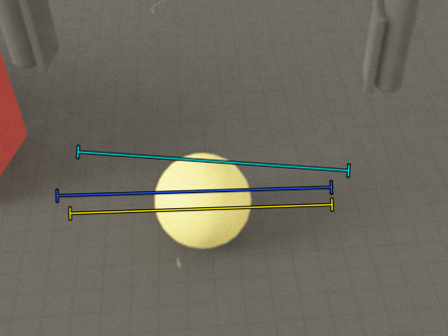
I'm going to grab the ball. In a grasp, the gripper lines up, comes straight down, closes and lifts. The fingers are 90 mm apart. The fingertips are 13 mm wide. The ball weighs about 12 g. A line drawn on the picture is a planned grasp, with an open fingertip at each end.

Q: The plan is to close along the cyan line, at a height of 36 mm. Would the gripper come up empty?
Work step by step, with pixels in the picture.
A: Open fingertips: (78, 151) and (348, 170)
Way in: clear.
Between the pads: nothing. They close 3 mm short of it.
Answer: Yes.
